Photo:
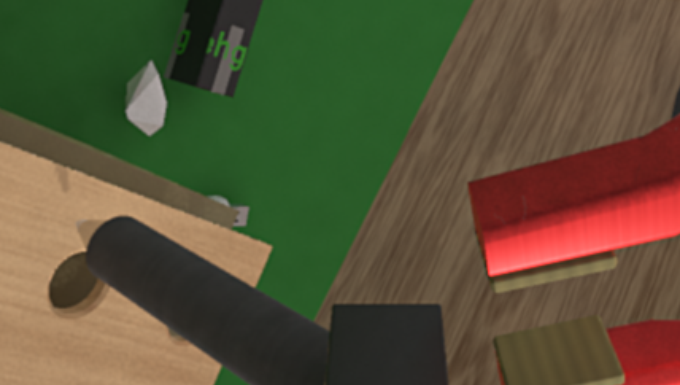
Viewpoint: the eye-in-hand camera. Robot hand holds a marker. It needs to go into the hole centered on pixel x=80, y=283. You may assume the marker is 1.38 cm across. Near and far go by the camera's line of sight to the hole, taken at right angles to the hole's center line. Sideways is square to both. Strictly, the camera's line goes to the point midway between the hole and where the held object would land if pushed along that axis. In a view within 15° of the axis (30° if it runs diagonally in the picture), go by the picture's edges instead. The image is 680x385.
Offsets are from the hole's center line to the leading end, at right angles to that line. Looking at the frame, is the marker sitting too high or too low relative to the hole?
Too high

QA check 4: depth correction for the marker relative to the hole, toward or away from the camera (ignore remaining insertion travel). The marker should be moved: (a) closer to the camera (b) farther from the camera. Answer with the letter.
b

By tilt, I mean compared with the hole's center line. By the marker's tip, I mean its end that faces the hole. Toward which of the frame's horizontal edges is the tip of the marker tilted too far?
Toward the top edge

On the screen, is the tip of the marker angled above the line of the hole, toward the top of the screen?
Yes
